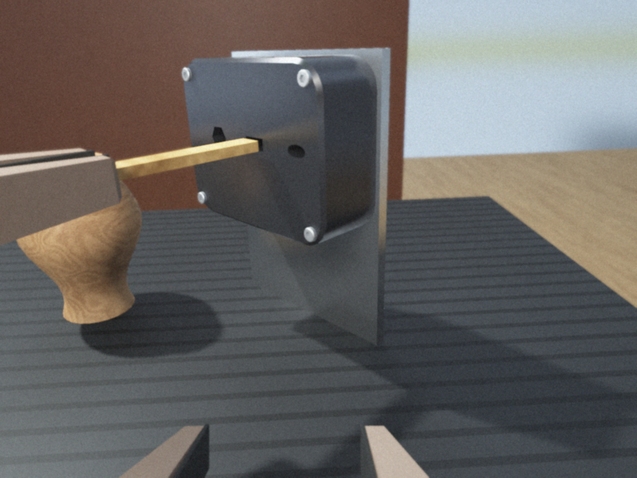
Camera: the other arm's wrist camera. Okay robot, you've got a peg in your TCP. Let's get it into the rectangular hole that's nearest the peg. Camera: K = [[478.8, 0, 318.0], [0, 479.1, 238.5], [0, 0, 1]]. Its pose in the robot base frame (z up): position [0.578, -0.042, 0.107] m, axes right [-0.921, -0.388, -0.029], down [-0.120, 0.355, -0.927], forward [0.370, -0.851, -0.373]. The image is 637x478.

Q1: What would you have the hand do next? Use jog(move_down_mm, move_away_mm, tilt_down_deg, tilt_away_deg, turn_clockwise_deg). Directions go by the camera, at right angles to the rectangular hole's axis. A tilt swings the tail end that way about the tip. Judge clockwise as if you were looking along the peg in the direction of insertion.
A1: jog(0.0, 0.0, 0, 0, 0)
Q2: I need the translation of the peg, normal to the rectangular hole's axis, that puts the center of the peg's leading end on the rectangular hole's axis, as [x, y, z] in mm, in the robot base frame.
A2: [0.0, 0.0, 0.0]
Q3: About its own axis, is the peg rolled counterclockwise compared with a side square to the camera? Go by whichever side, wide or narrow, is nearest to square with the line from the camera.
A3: no
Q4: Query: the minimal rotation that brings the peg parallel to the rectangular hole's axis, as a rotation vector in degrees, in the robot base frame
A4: [0, 0, 0]
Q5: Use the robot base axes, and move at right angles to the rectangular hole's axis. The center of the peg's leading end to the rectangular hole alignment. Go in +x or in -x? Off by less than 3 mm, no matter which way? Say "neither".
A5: neither
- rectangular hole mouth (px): (254, 144)
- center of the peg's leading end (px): (250, 144)
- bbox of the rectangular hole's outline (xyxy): [245, 136, 263, 152]
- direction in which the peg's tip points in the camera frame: [0.70, -0.28, 0.65]
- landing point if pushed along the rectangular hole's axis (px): (254, 144)
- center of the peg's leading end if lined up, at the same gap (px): (250, 144)
